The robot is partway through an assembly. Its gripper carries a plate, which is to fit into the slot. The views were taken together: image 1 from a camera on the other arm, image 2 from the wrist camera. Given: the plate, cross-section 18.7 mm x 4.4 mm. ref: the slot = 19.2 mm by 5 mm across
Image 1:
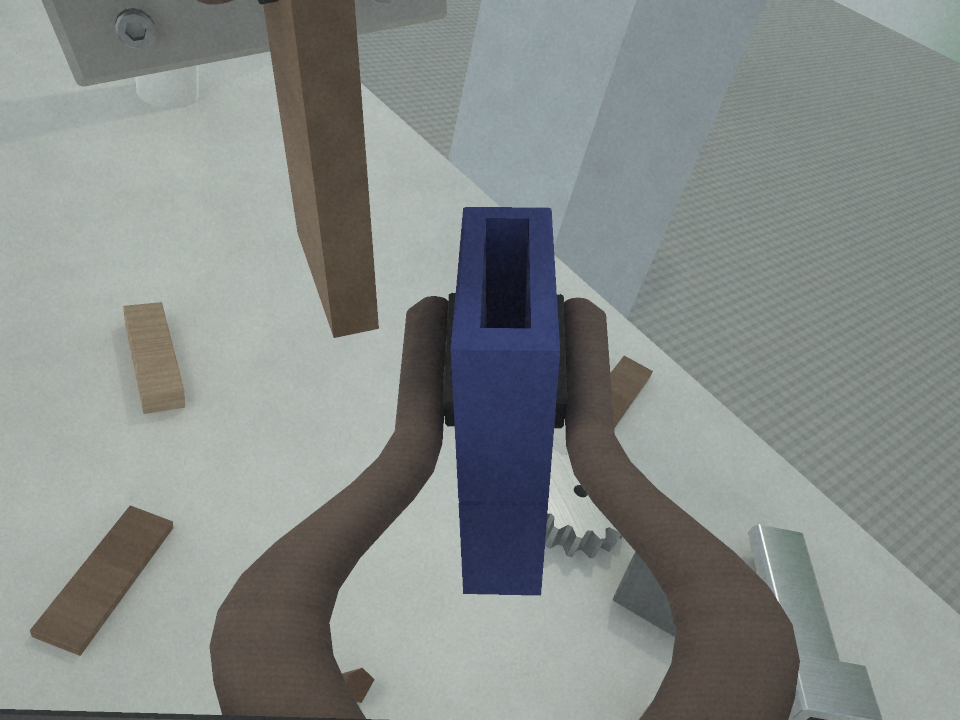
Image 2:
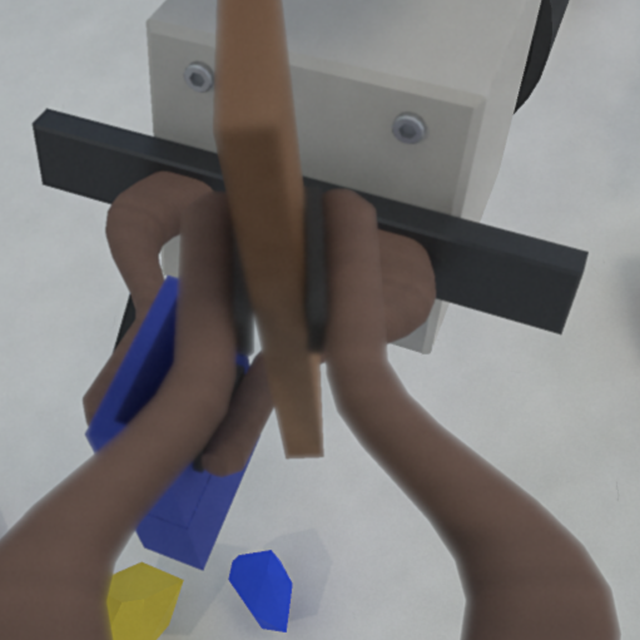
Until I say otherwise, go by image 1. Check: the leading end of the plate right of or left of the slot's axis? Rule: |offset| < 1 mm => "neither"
Left

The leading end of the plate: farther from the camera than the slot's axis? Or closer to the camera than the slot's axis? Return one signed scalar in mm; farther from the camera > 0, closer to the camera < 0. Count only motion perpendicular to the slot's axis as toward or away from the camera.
-0.1

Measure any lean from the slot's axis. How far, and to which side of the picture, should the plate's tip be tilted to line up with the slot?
2° to the right

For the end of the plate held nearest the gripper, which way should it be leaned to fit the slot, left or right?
left

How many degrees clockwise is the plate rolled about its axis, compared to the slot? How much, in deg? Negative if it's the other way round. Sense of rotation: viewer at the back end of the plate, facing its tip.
-22

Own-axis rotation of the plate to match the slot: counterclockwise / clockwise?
Clockwise
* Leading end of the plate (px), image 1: (335, 278)
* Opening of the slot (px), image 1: (506, 268)
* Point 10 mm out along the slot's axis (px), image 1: (507, 185)
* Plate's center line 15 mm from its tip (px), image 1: (320, 147)
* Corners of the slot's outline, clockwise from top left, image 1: (485, 218), (528, 218), (531, 328), (480, 327)
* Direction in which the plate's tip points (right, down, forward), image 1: [-0.03, 0.73, 0.68]
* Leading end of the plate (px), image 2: (302, 387)
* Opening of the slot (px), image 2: (164, 361)
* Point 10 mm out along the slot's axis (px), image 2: (151, 321)
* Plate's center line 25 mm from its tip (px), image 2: (285, 276)
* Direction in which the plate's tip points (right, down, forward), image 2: [0.13, 0.53, 0.84]
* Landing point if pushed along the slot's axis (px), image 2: (302, 388)
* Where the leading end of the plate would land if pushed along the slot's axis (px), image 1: (335, 281)
